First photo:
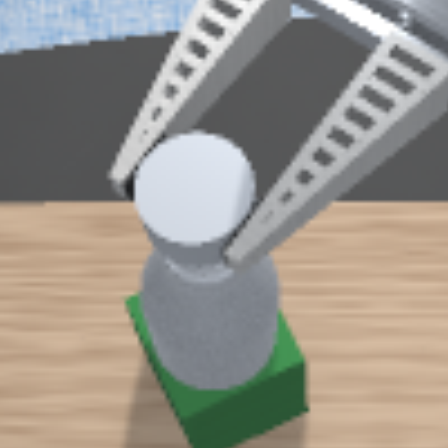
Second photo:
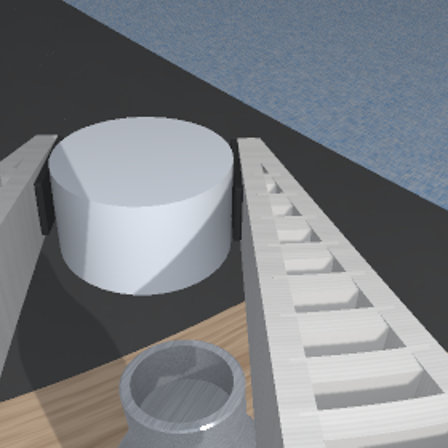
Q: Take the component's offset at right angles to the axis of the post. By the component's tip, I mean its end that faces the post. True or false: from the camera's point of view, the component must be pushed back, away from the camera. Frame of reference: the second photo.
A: False
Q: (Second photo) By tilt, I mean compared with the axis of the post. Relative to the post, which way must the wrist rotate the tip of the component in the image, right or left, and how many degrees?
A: Right, 3.9 degrees
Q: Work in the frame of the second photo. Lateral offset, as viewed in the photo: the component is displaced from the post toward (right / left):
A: Left
